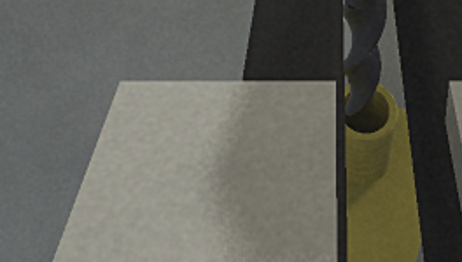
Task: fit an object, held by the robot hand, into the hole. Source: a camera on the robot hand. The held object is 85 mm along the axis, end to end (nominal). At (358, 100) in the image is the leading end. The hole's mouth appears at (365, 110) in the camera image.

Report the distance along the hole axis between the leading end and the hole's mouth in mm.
10 mm
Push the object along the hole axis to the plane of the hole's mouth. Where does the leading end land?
(357, 117)
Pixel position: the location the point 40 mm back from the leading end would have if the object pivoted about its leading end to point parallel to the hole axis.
(363, 11)
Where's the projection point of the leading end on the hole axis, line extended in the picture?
(366, 93)
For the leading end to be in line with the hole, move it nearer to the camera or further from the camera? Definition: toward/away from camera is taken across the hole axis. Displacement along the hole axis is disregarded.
Further
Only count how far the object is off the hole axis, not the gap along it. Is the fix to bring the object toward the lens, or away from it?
Away from the lens, 2 mm.
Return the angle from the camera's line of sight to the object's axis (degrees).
26°
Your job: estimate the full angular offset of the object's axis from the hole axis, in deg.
0°
